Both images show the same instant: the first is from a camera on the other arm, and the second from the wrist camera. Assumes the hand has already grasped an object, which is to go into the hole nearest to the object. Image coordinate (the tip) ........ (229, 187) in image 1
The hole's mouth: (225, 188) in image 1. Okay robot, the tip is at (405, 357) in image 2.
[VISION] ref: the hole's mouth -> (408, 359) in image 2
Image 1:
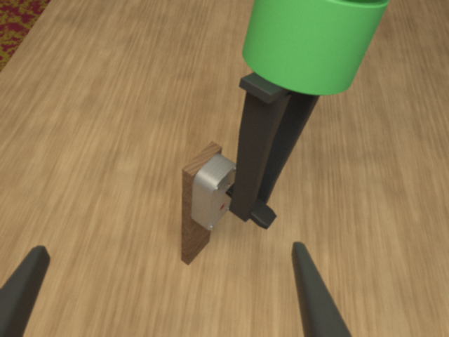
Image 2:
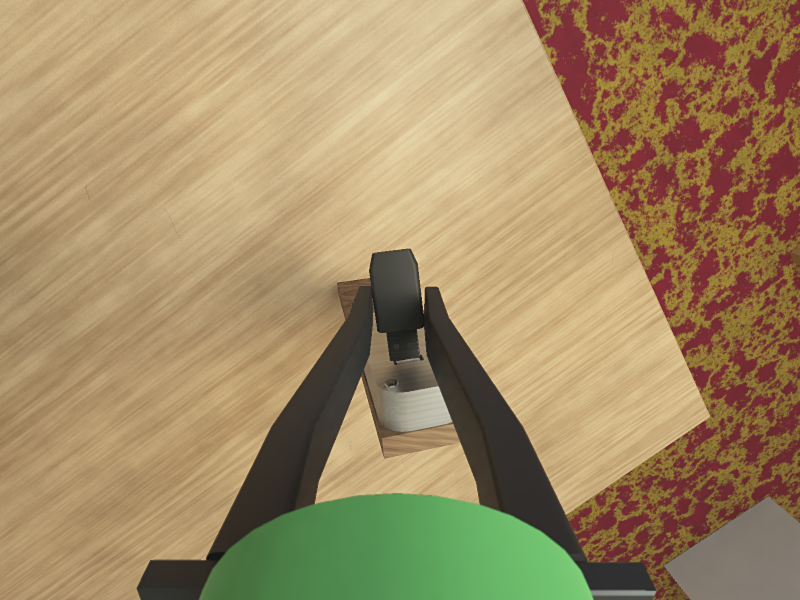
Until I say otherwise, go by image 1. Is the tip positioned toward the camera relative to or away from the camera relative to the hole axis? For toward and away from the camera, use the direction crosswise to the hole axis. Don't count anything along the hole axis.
Toward

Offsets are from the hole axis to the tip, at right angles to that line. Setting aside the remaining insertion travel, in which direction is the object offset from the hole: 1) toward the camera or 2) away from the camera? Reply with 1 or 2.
1

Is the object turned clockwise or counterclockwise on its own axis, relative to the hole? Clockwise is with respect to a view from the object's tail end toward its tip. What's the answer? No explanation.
Clockwise

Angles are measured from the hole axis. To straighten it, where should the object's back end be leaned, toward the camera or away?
It should be leaned toward the camera.

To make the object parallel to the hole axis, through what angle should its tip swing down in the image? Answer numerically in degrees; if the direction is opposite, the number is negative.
7

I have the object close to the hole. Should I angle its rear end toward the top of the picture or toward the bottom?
Top
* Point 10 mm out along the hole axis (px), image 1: (235, 195)
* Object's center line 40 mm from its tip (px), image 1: (269, 220)
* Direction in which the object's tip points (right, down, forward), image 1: [-0.76, -0.64, 0.10]
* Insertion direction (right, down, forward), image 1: [-0.80, -0.52, 0.30]
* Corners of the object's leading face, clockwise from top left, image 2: (390, 357), (420, 354), (420, 357), (389, 361)
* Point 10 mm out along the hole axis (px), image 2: (406, 337)
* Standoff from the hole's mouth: 2.7 mm
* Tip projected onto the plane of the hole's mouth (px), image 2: (405, 363)
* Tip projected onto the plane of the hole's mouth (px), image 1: (226, 185)

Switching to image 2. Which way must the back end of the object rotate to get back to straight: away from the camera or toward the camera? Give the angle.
Toward the camera, 13°
